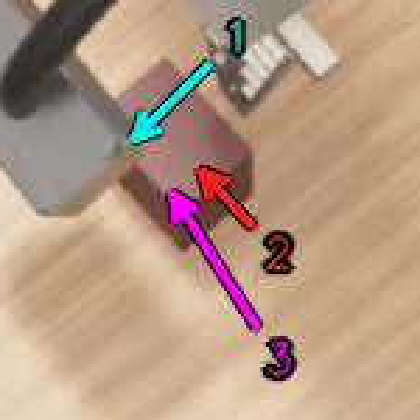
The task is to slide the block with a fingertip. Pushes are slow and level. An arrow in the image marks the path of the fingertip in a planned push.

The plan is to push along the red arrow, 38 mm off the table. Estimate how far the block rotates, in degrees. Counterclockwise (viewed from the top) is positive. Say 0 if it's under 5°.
0
